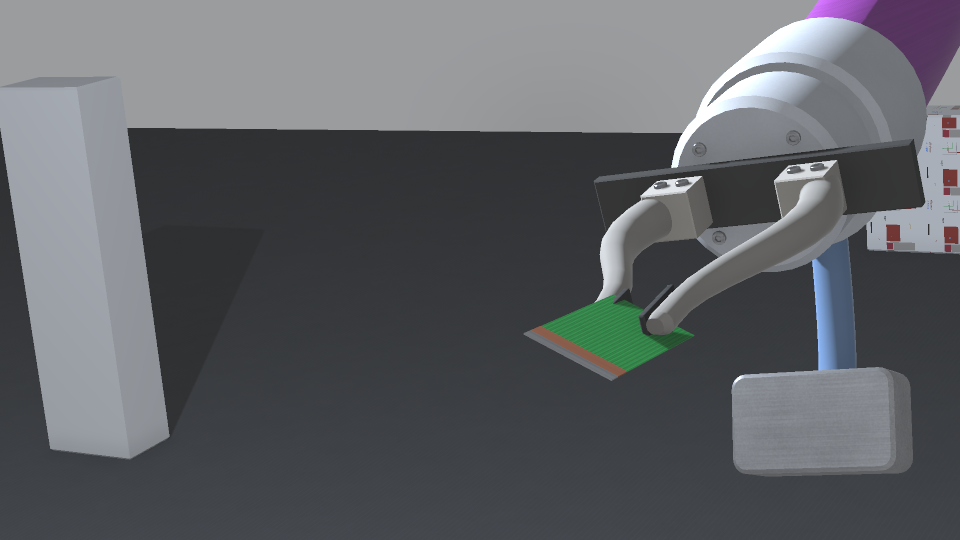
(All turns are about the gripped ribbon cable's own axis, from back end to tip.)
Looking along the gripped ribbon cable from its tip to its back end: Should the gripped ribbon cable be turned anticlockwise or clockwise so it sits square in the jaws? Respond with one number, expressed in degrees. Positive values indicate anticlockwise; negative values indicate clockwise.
30.6
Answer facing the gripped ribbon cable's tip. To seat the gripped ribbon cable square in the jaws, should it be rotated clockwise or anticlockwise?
Anticlockwise
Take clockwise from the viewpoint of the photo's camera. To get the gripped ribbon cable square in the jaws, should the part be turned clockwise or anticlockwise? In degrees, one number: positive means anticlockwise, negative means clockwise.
30.6
